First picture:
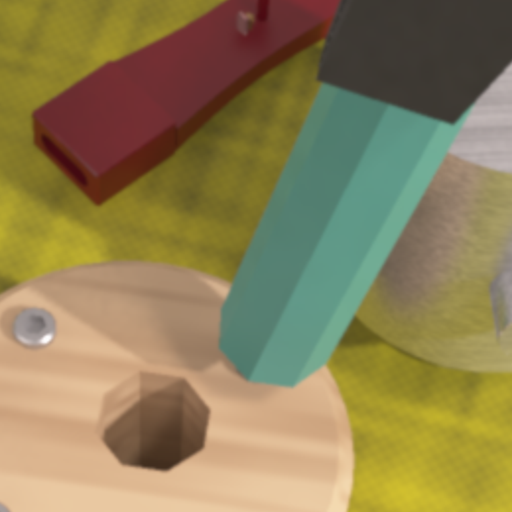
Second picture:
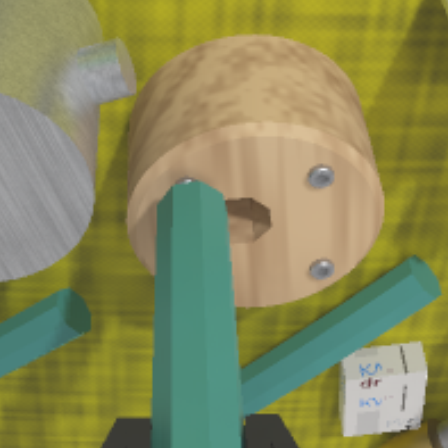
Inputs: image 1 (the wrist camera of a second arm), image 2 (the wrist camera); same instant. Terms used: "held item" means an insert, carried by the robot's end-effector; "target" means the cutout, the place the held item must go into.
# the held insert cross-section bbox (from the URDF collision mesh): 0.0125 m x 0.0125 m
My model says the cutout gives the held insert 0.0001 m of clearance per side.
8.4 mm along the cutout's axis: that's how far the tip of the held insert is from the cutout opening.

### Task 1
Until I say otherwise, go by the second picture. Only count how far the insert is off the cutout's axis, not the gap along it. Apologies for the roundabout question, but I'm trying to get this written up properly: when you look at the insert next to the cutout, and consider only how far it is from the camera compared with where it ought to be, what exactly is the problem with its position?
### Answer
It's too close to the camera

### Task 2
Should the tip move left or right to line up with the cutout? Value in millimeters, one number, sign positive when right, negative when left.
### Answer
8.9

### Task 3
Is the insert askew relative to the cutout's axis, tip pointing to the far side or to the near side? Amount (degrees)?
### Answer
far side, 11°

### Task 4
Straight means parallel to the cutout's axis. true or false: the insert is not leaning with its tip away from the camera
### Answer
false

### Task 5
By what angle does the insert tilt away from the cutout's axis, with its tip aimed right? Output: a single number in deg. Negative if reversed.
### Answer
0

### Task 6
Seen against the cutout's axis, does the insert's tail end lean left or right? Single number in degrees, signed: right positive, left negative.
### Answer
0
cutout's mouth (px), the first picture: [153, 420]
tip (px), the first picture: [273, 336]
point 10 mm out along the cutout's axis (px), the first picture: [154, 378]
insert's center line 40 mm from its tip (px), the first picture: [375, 136]
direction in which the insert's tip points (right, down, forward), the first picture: [-0.19, 0.40, 0.90]
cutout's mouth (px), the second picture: [239, 221]
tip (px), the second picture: [192, 210]
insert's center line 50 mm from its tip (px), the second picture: [197, 391]
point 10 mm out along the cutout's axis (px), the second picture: [242, 257]
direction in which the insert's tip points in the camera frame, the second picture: [0.00, -0.36, 0.93]
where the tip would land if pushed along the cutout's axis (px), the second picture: [191, 180]
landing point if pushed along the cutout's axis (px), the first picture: [268, 373]
